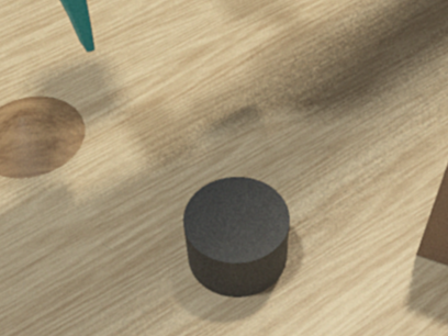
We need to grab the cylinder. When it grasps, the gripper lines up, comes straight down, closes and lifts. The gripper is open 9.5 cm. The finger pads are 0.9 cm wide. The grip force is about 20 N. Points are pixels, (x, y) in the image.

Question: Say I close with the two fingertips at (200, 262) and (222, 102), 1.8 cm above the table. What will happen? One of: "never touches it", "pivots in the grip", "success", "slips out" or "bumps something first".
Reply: bumps something first
